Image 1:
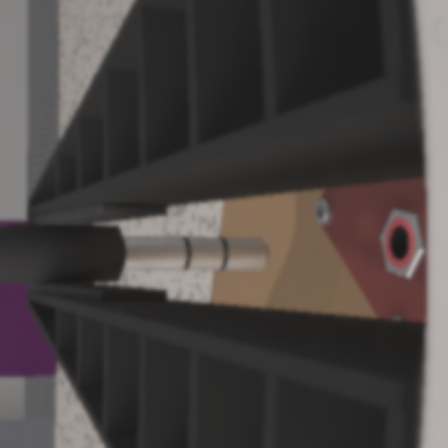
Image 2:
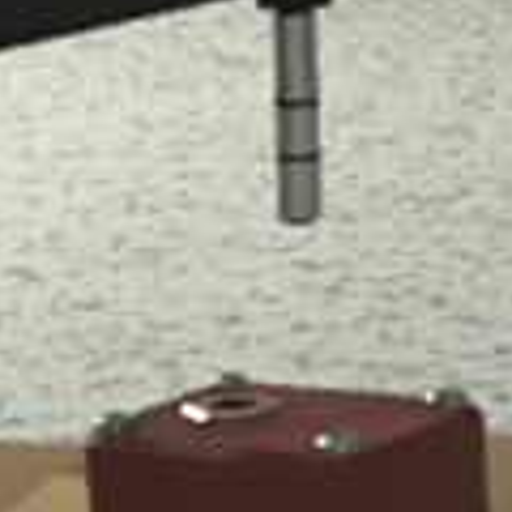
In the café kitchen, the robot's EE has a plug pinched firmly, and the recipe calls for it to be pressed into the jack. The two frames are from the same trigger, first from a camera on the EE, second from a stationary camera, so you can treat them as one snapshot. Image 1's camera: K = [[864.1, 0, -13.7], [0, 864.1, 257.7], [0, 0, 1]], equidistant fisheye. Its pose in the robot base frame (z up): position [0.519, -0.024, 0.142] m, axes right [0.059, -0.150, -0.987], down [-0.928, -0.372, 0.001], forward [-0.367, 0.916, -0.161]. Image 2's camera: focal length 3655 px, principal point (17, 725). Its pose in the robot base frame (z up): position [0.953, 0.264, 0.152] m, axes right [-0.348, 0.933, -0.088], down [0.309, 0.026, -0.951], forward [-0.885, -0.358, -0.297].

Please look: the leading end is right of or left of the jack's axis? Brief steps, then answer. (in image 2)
Leading end at (300, 223), jack at (232, 404)
Gap along the axis ≈ 24.5 mm
Pushed straight in, it lands at (311, 394)
Its miss has a component of 79.4 px right
Scale that way ≈ 7.07 px/mm
Offset = 79.4 / 7.07 = 11.2 mm
=> right
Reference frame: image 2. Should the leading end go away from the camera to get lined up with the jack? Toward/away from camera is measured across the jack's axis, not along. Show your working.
Image 2: leading end at (300, 223), jack at (232, 404)
Image 1: leading end at (264, 253), jack at (399, 242)
Let g be the gap along the axis, d the offset away from image 2's camera, and s the offset to the right in image 2
s ≈ 11.2 mm
In image 2 it looks 24.5 mm out along the axis: 0.98 g + 0.22 d = 24.5
In image 1 it looks 2.2 mm across the axis (down is positive): 1.0 d - 0.05 s = 2.2
Solving: g = 24.4 mm, d = 2.8 mm
=> no
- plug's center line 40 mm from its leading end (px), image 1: (63, 253)
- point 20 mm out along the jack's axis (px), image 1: (314, 242)
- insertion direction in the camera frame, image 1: [0.99, 0.00, 0.16]
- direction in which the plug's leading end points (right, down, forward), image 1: [0.99, 0.00, 0.13]
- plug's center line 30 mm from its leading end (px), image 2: (294, 6)
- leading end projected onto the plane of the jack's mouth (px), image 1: (367, 253)
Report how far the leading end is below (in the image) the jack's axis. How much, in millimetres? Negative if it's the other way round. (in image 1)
2.1
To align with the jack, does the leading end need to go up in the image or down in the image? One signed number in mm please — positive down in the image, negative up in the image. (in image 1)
-2.1
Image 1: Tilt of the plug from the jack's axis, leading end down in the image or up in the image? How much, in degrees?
0°
